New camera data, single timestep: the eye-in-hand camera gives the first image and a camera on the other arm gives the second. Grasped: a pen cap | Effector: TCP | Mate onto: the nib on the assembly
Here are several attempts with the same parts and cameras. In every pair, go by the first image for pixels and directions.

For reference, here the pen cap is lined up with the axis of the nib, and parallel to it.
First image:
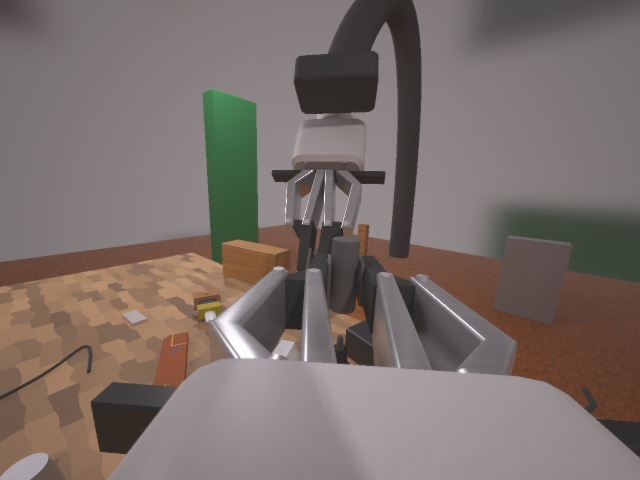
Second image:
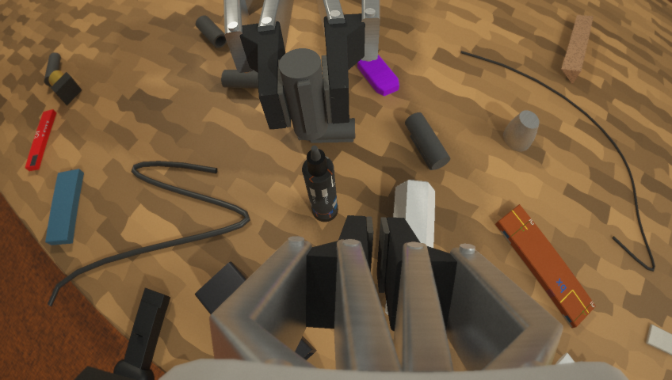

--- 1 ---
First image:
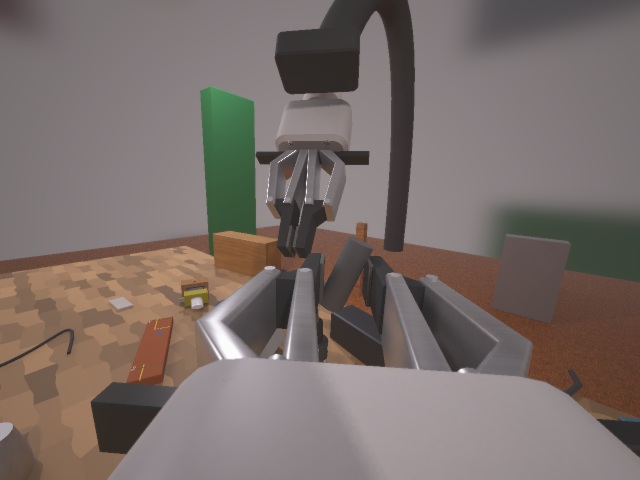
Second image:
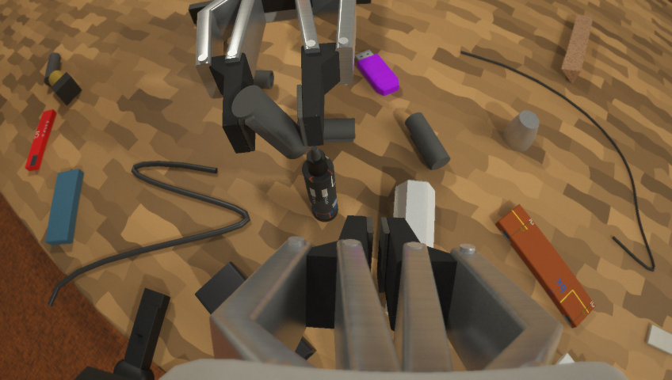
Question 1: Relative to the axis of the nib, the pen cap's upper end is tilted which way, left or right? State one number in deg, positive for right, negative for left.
+22

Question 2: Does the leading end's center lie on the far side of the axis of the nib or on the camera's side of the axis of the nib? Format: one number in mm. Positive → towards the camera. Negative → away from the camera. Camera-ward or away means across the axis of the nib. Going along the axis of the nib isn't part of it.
+1.0

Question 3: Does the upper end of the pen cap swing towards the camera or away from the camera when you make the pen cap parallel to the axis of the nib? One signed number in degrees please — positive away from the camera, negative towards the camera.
0

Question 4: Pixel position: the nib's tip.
(315, 308)

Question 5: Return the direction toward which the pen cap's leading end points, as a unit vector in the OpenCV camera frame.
[-0.41, 0.89, 0.20]
